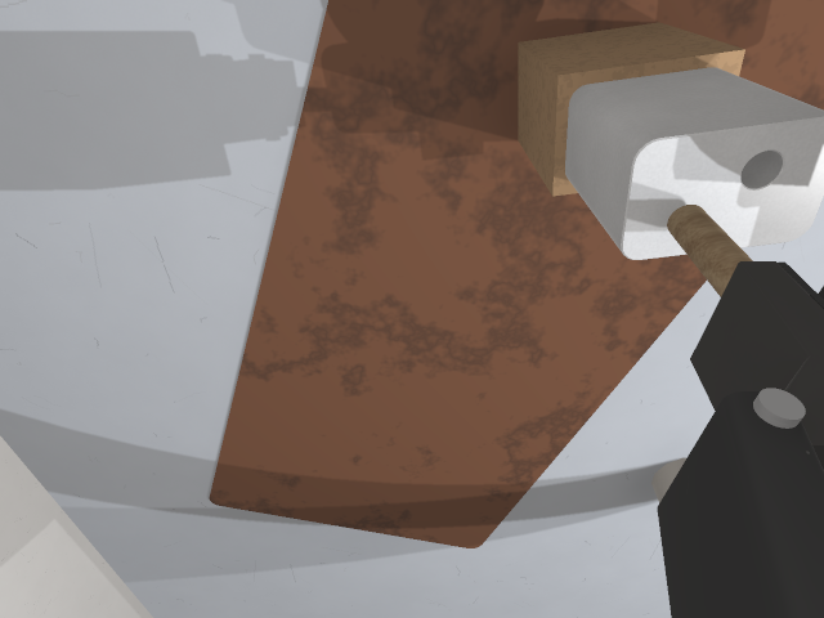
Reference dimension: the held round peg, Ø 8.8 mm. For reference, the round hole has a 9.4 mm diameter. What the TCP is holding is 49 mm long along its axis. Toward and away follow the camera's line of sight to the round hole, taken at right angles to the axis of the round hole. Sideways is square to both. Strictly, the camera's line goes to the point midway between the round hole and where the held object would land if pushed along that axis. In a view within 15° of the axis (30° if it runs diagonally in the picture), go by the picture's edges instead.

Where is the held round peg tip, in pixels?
(685, 220)
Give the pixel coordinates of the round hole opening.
(762, 170)
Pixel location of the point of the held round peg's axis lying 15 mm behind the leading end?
(712, 251)
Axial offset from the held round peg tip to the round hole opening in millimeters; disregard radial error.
3.3 mm
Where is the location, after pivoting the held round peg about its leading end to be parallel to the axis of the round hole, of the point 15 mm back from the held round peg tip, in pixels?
(717, 251)
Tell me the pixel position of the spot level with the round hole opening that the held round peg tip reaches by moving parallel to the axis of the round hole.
(679, 215)
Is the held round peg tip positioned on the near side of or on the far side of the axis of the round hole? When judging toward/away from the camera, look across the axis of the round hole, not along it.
near side
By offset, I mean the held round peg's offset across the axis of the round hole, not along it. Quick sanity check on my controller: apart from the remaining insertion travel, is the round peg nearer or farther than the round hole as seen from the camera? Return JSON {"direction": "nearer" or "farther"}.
{"direction": "nearer"}
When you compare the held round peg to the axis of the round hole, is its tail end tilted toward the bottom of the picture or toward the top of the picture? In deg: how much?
2.4° down
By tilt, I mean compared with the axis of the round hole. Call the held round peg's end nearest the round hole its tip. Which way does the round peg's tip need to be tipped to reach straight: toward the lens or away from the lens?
Toward the lens, by 2.9°.
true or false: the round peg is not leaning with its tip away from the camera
false
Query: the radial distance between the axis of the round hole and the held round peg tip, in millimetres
20.0
